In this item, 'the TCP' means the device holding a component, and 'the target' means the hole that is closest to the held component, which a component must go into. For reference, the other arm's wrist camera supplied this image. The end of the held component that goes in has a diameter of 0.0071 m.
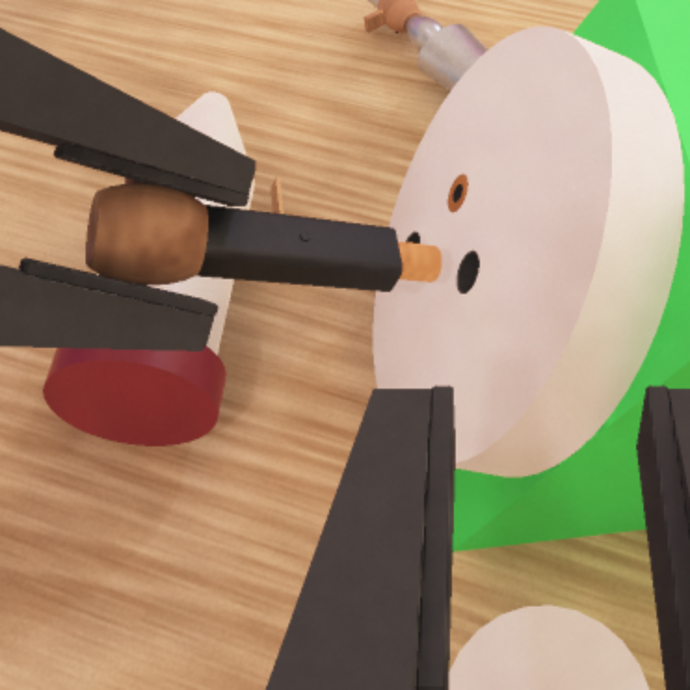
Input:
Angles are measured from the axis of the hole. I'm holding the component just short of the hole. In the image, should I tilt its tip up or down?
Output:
Down

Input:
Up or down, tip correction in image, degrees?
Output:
Down 9°

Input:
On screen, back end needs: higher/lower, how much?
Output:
Higher, 9°

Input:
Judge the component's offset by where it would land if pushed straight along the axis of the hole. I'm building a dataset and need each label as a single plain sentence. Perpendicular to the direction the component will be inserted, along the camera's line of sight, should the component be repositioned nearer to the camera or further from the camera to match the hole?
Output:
It should be repositioned nearer to the camera.

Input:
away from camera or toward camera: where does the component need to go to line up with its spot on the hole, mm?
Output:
toward camera, 1 mm

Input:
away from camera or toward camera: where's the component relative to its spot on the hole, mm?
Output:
away from camera, 1 mm
